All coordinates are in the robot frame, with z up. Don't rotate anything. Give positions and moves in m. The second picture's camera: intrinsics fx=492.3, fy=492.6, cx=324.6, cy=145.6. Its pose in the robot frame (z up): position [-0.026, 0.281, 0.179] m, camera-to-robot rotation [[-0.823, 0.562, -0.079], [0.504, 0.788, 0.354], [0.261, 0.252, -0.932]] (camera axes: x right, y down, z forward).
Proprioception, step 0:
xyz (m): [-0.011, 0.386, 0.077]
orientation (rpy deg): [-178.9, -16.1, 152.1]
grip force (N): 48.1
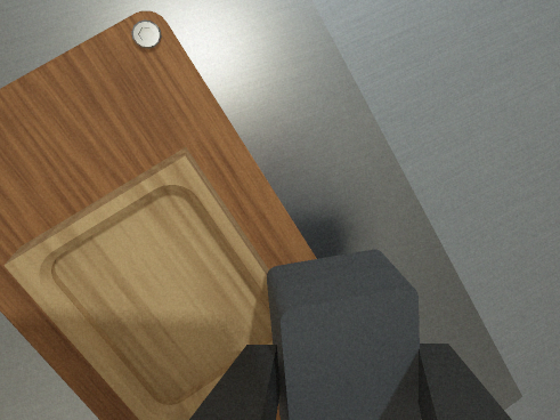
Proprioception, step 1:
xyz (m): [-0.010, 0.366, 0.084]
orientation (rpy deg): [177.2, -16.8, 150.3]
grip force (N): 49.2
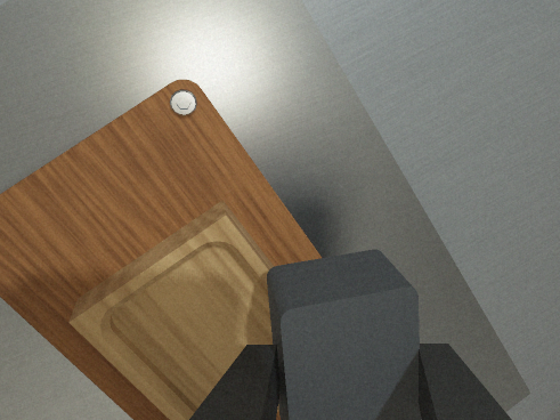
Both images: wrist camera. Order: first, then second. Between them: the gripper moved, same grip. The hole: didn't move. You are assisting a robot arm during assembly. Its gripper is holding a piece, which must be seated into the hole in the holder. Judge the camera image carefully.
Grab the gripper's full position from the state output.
[-0.010, 0.366, 0.084]
